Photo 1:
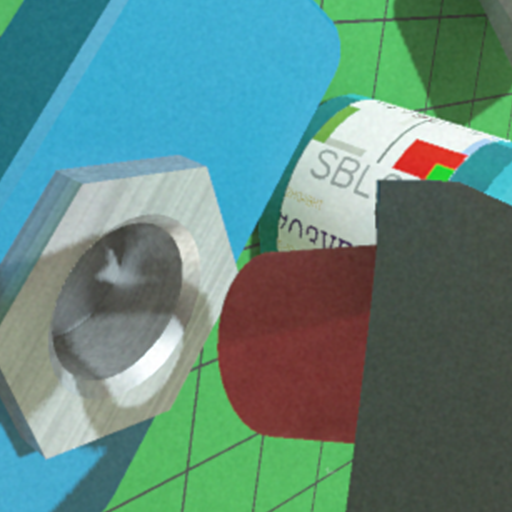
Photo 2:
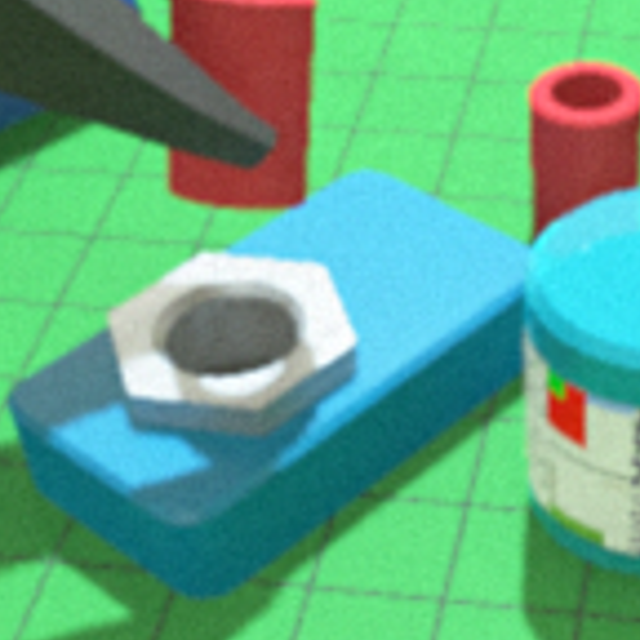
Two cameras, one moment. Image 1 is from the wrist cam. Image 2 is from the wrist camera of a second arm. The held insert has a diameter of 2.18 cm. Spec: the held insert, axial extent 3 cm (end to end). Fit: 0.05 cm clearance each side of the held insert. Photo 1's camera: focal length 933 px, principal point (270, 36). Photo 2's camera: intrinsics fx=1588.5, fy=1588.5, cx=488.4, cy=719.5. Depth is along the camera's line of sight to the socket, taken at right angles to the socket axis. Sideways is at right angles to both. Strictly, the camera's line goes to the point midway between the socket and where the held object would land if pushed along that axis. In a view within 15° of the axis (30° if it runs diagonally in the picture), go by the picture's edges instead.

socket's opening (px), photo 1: (129, 306)
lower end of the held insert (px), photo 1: (276, 341)
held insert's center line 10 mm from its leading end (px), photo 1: (342, 341)
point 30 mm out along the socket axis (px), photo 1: (292, 407)
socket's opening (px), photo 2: (229, 327)
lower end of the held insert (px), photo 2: (237, 194)
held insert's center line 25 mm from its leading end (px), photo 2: (242, 22)
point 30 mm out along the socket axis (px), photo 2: (197, 167)
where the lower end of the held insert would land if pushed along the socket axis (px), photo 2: (259, 314)
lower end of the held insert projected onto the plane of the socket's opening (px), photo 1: (155, 272)
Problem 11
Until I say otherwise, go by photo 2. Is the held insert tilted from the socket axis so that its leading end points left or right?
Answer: left
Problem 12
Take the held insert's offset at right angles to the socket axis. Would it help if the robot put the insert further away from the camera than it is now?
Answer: No
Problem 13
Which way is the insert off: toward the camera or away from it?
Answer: Away from the camera, 2.1 mm.
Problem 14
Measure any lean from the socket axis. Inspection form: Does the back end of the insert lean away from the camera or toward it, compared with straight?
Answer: The back end leans 20.1° away from the camera.
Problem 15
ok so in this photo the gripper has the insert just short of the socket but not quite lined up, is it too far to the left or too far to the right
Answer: too far to the right
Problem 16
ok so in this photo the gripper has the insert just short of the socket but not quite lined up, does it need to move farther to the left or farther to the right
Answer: farther to the left
